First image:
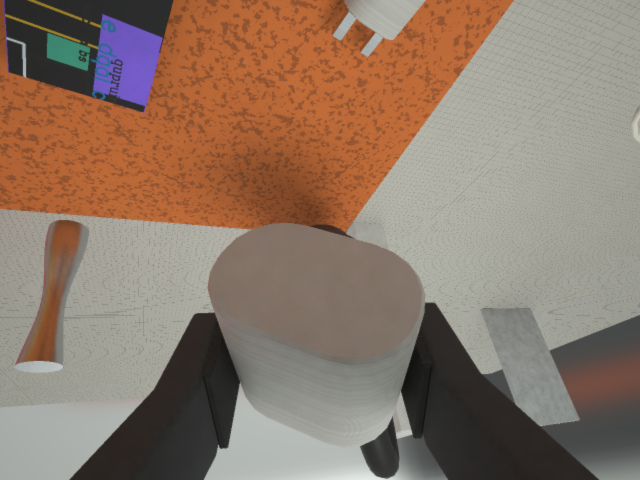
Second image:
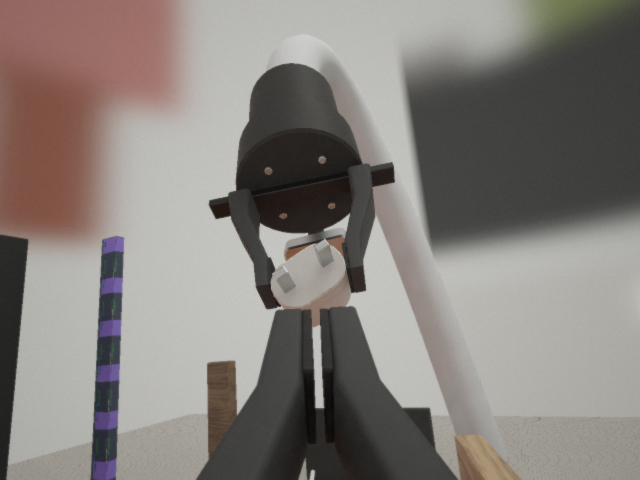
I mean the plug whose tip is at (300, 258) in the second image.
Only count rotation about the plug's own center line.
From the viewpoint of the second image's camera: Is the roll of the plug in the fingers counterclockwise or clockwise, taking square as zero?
Counterclockwise
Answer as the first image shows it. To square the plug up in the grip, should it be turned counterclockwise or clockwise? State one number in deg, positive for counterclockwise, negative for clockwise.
+25
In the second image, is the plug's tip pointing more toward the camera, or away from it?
Toward
